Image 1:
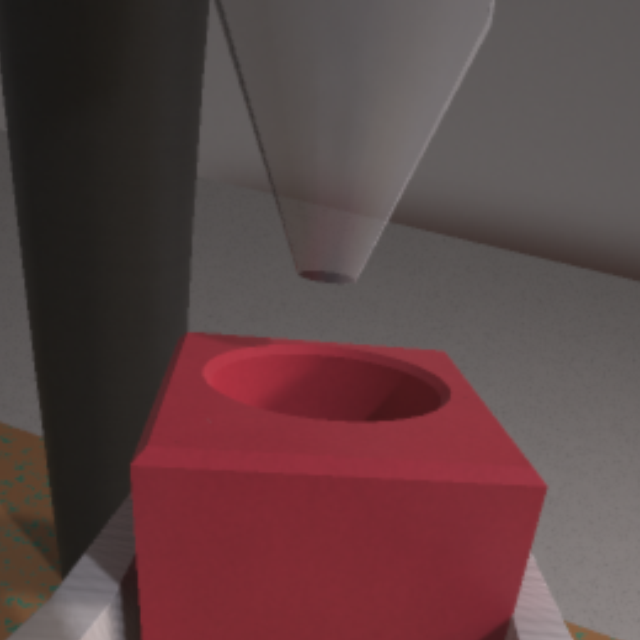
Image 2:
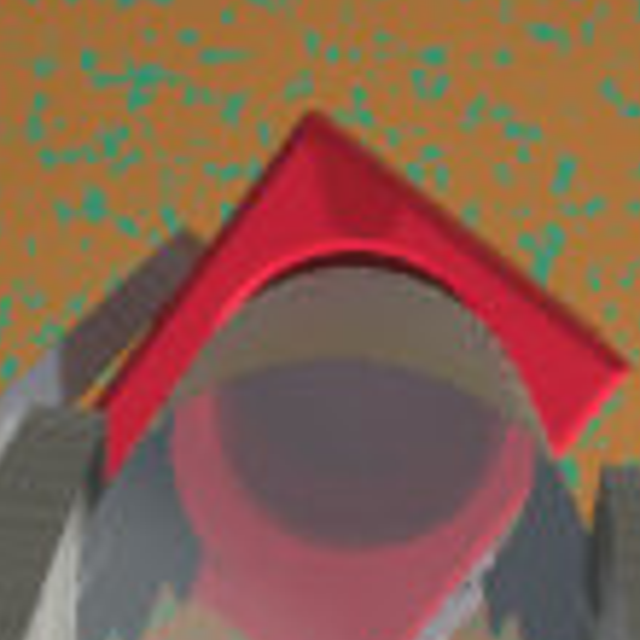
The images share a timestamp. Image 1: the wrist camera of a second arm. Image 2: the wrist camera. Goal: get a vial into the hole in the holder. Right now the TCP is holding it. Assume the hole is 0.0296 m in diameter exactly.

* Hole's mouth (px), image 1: (328, 378)
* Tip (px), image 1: (326, 277)
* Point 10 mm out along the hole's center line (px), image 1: (335, 295)
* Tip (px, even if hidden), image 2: (358, 393)
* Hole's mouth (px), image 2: (354, 399)
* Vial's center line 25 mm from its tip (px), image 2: (353, 448)
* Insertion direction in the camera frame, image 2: [-0.01, -0.27, 0.96]
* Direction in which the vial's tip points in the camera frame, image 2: [-0.01, -0.28, 0.96]
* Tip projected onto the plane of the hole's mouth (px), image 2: (361, 374)
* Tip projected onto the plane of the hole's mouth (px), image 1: (319, 372)
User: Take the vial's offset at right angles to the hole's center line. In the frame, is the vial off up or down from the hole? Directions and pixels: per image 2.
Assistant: up
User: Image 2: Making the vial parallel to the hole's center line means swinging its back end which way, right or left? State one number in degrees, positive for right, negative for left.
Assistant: 0
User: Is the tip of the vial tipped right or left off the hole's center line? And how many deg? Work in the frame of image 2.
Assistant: 0°
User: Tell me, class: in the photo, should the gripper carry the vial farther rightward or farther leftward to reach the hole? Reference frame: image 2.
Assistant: It should carry it farther leftward.
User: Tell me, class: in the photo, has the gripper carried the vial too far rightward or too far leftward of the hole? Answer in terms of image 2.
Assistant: It has carried it too far rightward.
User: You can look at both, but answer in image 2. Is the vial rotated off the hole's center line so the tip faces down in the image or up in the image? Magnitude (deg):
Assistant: 1° up
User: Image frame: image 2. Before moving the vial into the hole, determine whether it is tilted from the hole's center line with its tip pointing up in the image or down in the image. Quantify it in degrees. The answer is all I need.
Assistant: 1° up
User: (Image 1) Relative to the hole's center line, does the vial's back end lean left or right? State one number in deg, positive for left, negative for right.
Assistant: -1
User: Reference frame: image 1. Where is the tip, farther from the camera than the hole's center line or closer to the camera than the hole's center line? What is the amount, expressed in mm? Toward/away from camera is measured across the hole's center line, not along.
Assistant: 2.3 mm farther
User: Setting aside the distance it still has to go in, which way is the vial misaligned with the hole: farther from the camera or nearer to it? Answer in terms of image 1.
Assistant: Farther
